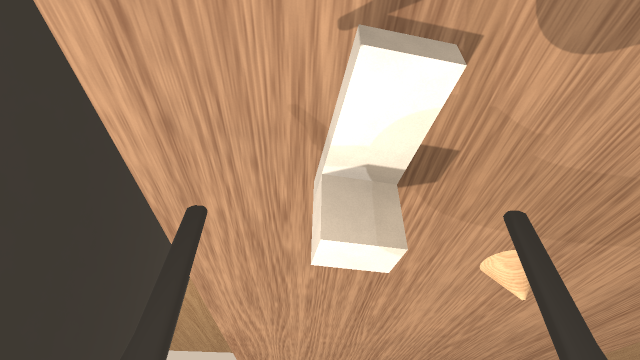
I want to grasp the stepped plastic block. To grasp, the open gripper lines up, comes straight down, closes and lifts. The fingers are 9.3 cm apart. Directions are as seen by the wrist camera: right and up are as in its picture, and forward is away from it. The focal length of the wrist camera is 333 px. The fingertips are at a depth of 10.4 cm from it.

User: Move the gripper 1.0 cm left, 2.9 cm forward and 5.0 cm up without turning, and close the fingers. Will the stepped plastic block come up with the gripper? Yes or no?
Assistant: No

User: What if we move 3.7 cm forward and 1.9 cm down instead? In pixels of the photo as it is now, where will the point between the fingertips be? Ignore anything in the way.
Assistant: (345, 248)

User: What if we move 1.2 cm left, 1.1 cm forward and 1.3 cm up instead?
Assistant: (316, 170)

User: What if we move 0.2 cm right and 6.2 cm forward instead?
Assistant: (346, 200)

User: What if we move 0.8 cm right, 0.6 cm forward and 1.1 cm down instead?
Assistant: (377, 242)
